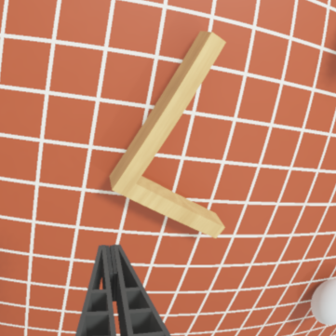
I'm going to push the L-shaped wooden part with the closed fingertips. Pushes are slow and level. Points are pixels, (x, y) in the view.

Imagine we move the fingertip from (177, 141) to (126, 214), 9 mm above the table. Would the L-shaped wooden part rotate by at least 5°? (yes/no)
no

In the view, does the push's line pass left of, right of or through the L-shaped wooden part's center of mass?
Through it

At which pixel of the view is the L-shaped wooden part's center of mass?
(170, 155)

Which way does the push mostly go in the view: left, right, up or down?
down
